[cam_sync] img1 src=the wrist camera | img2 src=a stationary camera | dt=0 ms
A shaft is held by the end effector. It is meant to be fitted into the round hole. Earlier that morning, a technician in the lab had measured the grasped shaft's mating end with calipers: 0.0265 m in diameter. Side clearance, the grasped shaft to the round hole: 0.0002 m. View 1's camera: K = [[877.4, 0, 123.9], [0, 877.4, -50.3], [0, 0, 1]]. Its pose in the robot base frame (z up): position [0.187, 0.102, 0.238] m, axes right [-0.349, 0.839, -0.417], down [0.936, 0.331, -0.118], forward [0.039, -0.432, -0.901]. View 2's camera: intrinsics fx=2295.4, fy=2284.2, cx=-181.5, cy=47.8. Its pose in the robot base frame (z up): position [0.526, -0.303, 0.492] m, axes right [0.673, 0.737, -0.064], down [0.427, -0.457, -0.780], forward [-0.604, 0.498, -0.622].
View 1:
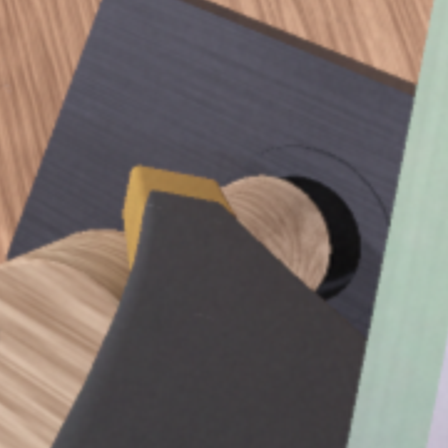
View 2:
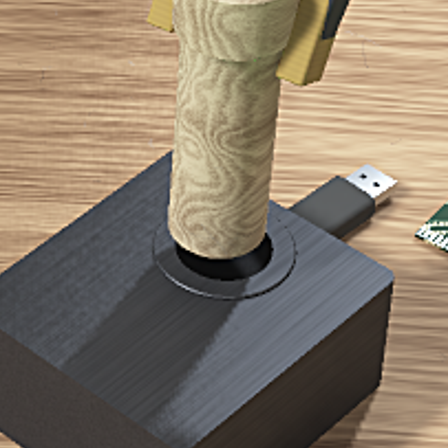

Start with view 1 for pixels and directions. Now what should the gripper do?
Shift the shaft 4 mm to the right and 1 mm toward the bottom of the picture. Then push it straight in.
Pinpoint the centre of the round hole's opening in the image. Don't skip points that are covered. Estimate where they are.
[297, 239]
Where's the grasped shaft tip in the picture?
[265, 241]
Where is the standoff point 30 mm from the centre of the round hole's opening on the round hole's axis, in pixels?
[259, 268]
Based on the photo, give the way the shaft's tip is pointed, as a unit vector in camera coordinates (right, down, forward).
[0.43, 0.10, 0.90]
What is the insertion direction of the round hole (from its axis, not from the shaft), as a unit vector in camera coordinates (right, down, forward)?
[0.42, 0.12, 0.90]
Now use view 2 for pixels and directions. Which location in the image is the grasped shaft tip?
[216, 224]
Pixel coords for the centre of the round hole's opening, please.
[224, 247]
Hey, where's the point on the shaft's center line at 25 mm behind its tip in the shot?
[222, 157]
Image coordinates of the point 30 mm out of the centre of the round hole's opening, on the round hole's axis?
[229, 166]
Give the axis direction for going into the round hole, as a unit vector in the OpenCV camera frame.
[0.06, 0.78, 0.62]
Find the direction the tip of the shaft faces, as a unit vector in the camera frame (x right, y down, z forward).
[0.05, 0.77, 0.64]
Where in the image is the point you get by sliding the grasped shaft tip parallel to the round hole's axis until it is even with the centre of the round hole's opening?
[215, 255]
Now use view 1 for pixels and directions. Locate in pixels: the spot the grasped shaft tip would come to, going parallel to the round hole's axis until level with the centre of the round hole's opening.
[279, 231]
